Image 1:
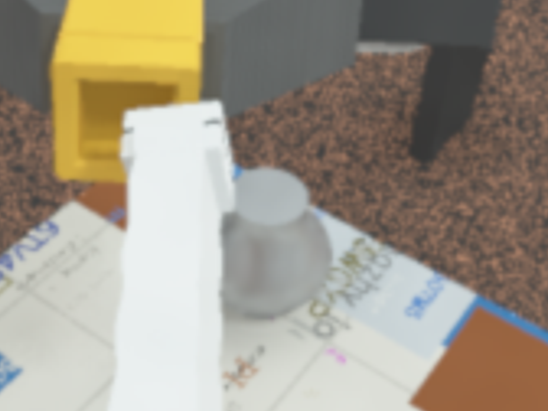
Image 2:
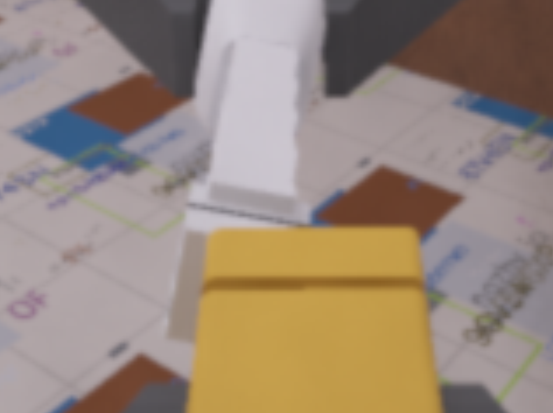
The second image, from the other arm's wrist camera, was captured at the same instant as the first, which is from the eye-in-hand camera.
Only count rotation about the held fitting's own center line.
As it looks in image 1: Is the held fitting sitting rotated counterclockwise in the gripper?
yes
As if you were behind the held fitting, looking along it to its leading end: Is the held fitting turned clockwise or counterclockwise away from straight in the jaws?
counterclockwise
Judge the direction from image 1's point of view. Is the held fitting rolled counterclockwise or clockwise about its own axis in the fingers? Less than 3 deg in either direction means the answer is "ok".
counterclockwise
